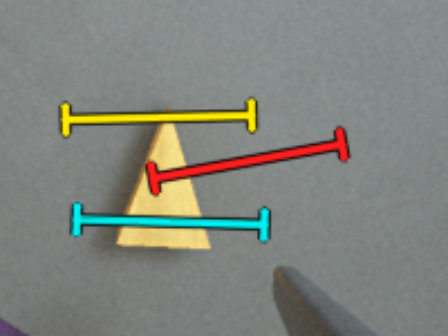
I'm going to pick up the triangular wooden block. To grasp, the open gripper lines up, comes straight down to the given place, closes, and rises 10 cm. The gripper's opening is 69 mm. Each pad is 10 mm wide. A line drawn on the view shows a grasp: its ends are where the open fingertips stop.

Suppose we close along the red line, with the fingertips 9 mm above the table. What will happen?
A finger hits the triangular wooden block on the way in.
